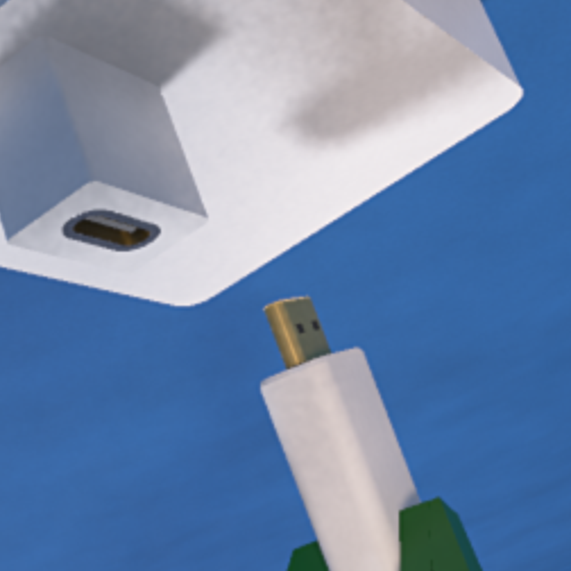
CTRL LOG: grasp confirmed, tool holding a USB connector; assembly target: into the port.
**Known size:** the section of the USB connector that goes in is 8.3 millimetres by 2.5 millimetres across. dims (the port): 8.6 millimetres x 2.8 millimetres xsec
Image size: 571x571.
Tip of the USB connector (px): x=286, y=301
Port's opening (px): x=112, y=230
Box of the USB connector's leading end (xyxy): [262, 295, 309, 307]
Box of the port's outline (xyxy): [72, 215, 150, 245]
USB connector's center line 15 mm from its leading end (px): x=337, y=435
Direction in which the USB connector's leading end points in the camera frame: [-0.36, -0.93, 0.03]
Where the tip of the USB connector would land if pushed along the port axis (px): x=283, y=292

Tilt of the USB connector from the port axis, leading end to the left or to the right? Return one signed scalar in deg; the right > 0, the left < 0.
-0.6

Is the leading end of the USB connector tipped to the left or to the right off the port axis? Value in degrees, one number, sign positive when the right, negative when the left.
-0.6

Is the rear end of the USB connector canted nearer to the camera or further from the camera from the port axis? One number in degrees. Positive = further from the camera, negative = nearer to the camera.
15.3

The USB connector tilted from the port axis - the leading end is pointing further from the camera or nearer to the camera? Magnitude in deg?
15.3 degrees nearer

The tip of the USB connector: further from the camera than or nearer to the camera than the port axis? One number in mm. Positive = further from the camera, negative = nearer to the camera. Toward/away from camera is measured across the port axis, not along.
26.5

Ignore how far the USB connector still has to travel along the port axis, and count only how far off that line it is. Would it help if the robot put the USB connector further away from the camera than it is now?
No

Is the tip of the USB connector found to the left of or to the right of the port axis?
Right

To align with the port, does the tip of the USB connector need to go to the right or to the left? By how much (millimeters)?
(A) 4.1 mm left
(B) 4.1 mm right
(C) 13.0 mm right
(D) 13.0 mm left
D

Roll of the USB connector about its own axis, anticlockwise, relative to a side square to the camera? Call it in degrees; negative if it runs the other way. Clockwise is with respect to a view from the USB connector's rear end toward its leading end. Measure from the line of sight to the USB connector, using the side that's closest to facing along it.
26.2
